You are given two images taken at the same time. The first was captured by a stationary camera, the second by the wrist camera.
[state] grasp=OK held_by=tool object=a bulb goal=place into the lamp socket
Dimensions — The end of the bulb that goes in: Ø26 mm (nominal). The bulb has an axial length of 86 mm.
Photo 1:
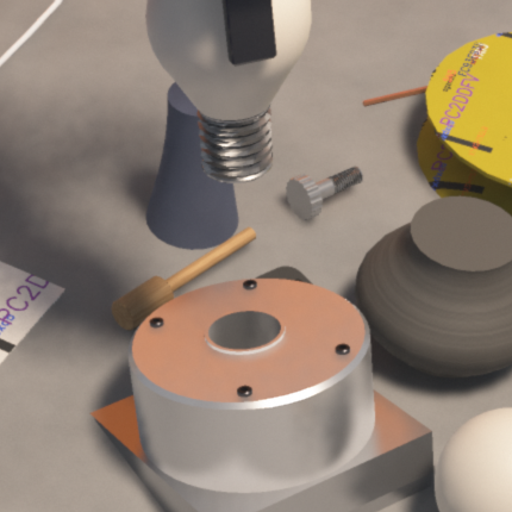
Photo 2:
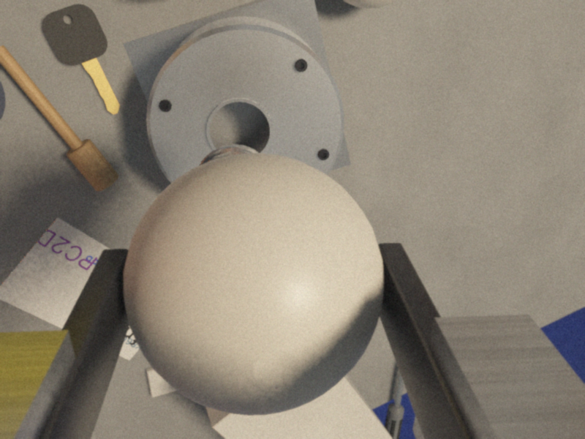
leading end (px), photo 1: (237, 165)
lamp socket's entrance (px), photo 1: (244, 329)
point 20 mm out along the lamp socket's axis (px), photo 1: (239, 283)
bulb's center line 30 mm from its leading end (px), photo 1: (232, 91)
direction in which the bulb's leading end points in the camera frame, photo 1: [0.09, 0.80, 0.59]
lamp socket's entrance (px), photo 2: (240, 131)
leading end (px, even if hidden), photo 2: (233, 180)
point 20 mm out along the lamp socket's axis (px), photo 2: (240, 146)
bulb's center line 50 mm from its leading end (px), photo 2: (251, 259)
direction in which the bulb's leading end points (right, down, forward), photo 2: [-0.19, -0.44, 0.88]
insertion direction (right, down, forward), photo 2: [-0.10, -0.46, 0.88]
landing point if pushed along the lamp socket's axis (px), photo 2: (234, 122)
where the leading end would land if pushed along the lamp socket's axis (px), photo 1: (253, 324)
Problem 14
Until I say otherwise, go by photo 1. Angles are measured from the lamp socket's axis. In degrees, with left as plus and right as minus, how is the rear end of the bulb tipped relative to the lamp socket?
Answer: -2°
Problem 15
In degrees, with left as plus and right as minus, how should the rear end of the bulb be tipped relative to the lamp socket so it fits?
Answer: +2°
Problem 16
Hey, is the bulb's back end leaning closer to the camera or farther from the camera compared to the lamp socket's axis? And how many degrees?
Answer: closer, 5 degrees
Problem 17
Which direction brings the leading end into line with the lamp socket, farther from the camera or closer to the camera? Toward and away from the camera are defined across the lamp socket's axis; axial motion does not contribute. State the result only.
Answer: closer
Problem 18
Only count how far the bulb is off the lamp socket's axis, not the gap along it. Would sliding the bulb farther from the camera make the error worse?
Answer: Yes
